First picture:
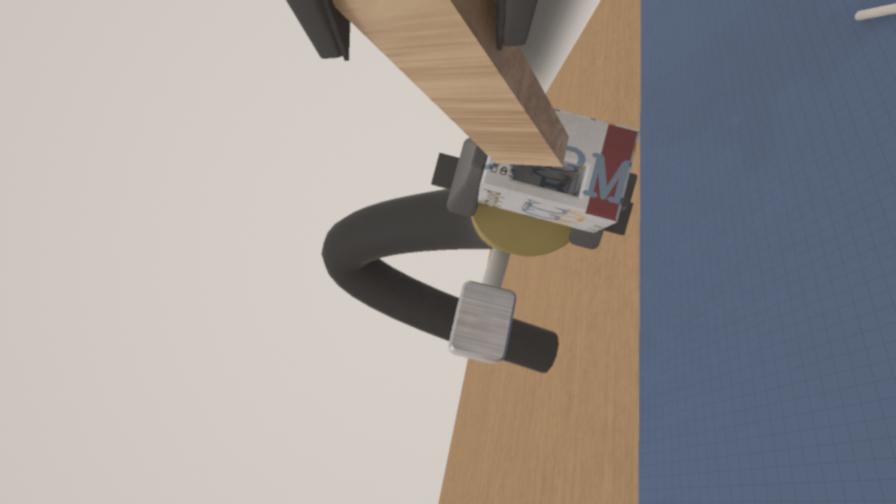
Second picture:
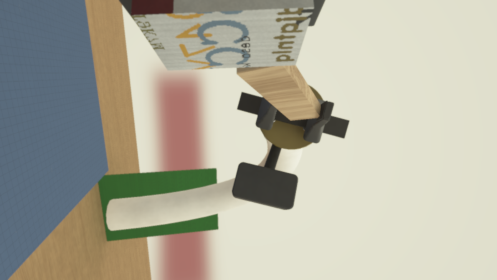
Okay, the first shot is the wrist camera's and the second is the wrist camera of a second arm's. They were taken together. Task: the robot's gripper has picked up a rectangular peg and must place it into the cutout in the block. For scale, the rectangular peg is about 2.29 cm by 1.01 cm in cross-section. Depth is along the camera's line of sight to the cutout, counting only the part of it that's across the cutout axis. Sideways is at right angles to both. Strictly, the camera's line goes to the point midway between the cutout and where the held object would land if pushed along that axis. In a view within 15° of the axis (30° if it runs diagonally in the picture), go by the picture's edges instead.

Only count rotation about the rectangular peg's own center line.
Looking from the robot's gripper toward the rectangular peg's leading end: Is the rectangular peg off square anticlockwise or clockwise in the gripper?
Clockwise
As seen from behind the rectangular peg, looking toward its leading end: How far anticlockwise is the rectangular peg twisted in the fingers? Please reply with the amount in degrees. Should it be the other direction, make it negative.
-16
